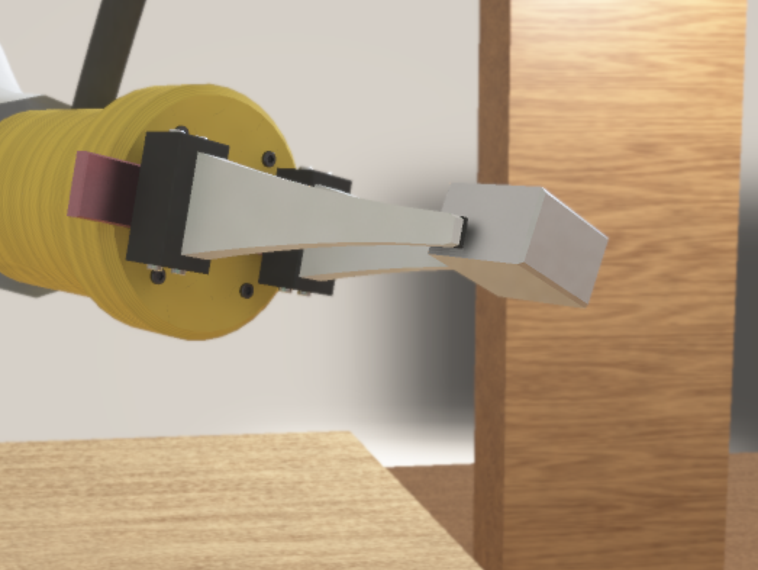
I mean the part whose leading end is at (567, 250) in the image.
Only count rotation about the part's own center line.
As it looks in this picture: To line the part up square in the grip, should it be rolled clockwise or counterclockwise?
counterclockwise
